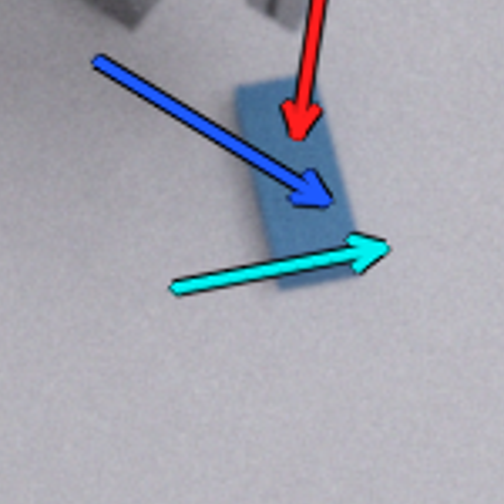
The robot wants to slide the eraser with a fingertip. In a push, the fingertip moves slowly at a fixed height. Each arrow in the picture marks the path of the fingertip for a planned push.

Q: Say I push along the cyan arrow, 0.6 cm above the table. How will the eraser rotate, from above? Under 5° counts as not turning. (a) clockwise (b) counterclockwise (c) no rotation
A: b
